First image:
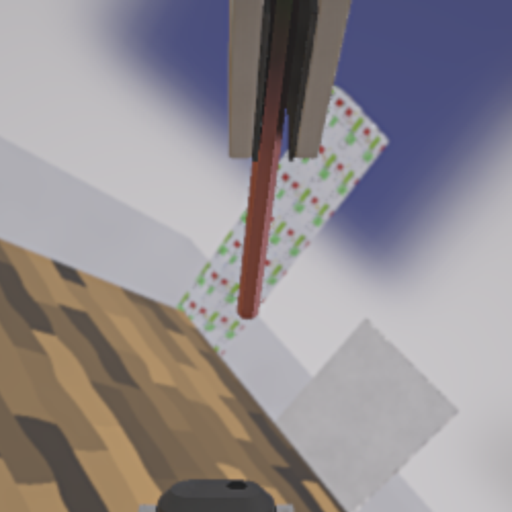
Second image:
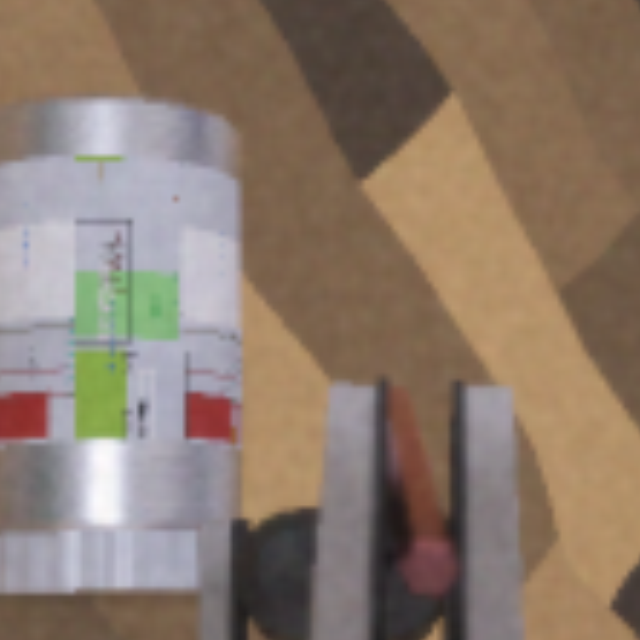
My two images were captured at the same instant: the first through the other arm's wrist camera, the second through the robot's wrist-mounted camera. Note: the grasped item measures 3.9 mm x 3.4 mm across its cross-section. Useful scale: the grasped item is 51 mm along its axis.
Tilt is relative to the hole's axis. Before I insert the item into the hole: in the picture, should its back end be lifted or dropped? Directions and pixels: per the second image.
Lifted

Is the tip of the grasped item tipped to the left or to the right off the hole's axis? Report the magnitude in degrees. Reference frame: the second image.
Left, 3 deg

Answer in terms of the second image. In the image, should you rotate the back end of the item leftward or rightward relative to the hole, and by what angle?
Leftward, 3°

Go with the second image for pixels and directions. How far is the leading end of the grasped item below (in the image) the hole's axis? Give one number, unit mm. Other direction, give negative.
-8

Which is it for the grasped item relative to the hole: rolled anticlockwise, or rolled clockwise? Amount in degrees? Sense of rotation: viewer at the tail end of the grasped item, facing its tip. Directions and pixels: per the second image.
Hard to tell from this view: somewhere between 36 deg clockwise and 0 deg. A closer look or another angle would help.
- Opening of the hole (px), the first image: (236, 485)
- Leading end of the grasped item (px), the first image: (247, 314)
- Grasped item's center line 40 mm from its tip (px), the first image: (278, 53)
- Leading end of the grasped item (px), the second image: (391, 403)
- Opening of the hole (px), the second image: (377, 557)
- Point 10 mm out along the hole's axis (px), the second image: (374, 539)
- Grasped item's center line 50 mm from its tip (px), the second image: (429, 568)
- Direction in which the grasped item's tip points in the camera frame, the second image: [-0.07, -0.20, 0.98]
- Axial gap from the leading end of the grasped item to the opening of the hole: 29 mm
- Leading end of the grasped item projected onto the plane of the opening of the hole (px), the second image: (394, 474)
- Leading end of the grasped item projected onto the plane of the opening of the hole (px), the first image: (244, 467)

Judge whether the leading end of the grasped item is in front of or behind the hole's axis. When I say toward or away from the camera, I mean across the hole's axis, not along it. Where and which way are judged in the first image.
Behind

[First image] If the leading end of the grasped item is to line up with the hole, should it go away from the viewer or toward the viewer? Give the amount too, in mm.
Toward, 9 mm
